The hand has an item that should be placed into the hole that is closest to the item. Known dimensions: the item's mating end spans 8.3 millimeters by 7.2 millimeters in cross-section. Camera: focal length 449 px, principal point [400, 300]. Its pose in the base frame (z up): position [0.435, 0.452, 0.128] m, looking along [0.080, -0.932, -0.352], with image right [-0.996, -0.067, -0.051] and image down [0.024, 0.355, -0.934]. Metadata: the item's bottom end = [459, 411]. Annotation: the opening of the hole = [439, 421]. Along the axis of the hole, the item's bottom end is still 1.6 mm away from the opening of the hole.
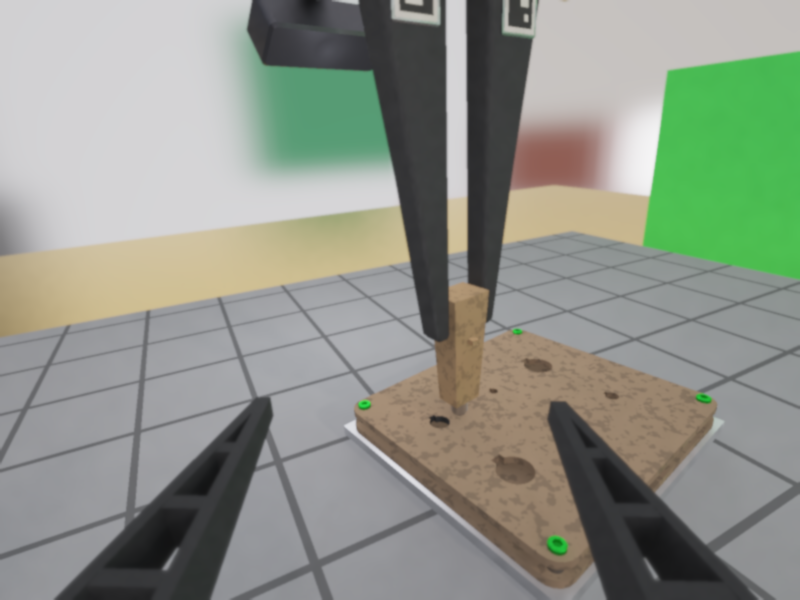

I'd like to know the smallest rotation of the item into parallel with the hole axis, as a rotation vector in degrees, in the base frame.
[1, 0, 0]
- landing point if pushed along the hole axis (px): [459, 415]
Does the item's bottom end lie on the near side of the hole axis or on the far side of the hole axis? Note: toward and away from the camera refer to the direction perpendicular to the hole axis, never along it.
far side
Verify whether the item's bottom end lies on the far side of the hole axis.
yes
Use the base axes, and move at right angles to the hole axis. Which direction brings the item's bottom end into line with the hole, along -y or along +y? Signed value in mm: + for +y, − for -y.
5
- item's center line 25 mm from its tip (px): [459, 359]
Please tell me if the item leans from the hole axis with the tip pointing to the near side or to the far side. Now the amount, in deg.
far side, 1°
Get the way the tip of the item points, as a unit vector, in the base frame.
[0.00, -0.02, -1.00]
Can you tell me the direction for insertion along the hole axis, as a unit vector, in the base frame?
[0.00, 0.00, -1.00]
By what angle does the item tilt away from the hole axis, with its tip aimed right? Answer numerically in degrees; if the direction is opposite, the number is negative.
0
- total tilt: 1°
